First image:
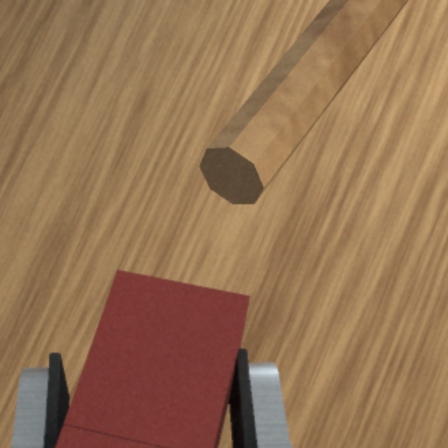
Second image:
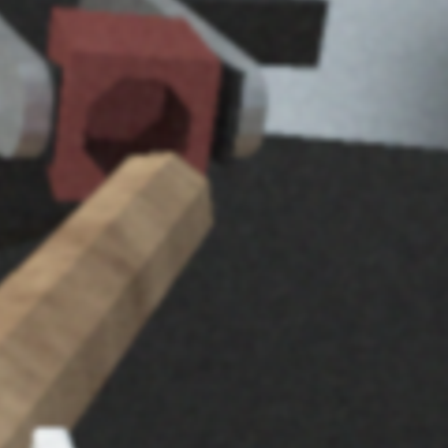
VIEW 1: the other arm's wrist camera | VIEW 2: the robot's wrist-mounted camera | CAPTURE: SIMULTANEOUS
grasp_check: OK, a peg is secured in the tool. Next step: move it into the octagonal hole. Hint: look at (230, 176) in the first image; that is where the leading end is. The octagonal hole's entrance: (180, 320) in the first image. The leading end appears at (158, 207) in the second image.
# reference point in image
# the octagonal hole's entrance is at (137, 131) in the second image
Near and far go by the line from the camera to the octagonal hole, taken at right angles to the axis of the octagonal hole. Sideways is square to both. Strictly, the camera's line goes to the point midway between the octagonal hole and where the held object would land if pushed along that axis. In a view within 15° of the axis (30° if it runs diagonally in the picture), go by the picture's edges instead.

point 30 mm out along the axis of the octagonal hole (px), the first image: (227, 160)
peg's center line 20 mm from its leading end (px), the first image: (293, 97)
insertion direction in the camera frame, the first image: [-0.26, 0.85, -0.46]
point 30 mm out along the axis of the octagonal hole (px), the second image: (173, 203)
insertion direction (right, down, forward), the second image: [-0.02, -0.44, 0.90]
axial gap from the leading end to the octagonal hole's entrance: 28 mm
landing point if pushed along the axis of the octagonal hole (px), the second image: (126, 140)
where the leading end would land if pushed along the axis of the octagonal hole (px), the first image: (188, 327)
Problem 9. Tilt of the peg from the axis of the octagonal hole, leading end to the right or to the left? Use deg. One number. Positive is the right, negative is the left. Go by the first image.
-18
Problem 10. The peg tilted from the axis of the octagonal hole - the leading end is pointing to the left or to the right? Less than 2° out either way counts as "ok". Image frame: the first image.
left
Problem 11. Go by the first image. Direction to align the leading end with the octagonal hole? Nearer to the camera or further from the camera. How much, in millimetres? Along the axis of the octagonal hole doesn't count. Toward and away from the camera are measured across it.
1 mm nearer
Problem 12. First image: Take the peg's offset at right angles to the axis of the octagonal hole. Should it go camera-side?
Yes.
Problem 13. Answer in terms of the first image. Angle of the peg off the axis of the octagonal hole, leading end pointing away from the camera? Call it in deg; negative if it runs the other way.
3
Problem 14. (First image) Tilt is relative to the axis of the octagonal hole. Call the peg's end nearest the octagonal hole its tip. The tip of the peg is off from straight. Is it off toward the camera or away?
away
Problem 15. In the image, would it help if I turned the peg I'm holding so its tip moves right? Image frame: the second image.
No
